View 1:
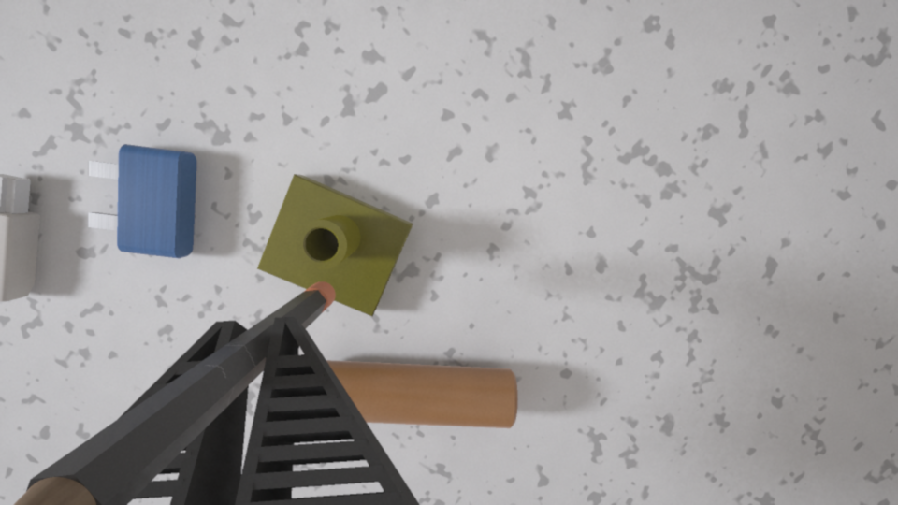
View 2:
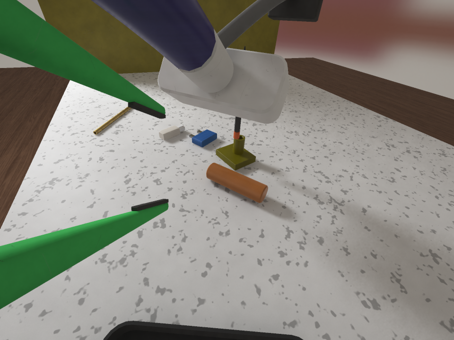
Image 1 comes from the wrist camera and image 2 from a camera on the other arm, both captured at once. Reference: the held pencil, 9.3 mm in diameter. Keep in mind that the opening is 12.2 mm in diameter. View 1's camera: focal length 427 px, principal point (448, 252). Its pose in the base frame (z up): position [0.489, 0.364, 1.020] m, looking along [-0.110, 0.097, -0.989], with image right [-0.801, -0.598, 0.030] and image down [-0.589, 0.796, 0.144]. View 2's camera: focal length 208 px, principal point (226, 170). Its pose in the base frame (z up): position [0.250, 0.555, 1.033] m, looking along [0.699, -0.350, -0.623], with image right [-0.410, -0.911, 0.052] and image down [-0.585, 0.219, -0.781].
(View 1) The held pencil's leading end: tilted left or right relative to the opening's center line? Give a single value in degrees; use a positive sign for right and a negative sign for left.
0
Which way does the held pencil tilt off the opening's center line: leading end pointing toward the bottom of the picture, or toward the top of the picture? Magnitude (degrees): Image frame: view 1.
1° down
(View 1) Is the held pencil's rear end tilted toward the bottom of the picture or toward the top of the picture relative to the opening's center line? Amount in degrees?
1° up
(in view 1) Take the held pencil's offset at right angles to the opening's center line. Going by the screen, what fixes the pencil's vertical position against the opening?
Bring it higher
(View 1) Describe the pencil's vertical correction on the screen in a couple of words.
Move it up
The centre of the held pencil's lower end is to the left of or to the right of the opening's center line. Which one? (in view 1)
Right
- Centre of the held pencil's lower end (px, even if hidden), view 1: (322, 294)
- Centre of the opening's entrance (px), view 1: (321, 244)
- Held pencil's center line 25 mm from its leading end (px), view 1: (300, 312)
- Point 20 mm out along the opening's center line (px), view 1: (304, 252)
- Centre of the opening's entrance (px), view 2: (239, 137)
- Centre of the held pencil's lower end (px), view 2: (236, 138)
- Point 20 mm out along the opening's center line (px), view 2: (240, 126)
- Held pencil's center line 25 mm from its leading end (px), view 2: (237, 123)
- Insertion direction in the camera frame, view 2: [-0.05, 0.78, 0.62]
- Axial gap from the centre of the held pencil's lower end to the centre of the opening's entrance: 7.2 mm
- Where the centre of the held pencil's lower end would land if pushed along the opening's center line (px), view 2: (235, 142)
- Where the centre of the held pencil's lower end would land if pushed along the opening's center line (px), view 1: (328, 289)
